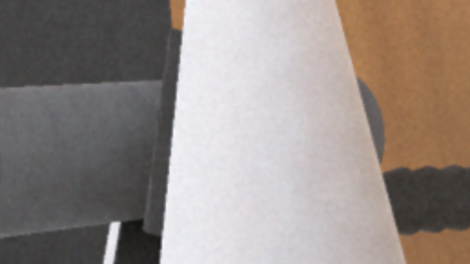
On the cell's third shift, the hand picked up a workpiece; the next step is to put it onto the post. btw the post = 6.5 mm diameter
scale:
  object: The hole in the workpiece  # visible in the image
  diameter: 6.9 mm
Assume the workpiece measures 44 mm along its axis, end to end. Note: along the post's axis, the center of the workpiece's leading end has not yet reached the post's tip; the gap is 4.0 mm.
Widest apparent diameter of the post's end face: 55 px
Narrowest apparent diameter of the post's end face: 36 px
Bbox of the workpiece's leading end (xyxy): [308, 72, 386, 190]
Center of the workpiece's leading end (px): [346, 130]
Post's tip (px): [377, 202]
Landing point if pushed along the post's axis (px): [375, 130]
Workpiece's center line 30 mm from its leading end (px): [76, 154]

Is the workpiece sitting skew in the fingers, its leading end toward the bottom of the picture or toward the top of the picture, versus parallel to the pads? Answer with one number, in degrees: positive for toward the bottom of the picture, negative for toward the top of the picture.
-1.9
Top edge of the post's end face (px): [375, 175]
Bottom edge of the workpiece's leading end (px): [352, 190]
